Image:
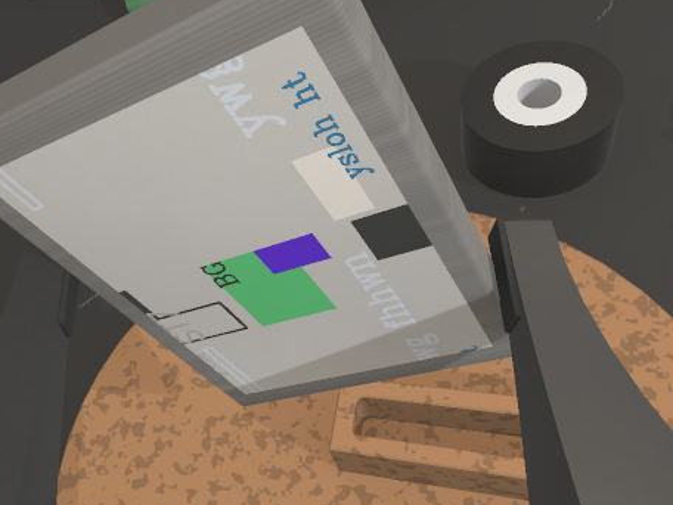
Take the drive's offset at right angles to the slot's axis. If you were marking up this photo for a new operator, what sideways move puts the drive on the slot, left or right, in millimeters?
Right, 17.1 mm
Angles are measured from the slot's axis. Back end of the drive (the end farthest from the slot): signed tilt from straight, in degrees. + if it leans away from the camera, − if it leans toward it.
4°
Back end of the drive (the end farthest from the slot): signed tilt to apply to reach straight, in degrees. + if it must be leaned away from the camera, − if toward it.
-4°
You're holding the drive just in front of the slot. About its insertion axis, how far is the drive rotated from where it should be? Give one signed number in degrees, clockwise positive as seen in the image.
-11°
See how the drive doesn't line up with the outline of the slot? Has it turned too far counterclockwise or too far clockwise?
counterclockwise
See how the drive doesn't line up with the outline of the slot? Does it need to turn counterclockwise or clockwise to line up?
clockwise
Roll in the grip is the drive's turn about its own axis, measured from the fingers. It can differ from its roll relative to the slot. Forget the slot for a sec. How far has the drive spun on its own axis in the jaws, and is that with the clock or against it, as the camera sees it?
3 degrees with the clock
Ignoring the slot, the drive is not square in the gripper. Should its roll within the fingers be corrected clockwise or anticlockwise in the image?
Anticlockwise
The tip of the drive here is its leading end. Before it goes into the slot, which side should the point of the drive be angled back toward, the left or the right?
It should be angled back toward the left.
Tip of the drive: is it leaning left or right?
Right.
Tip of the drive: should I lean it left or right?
Left.
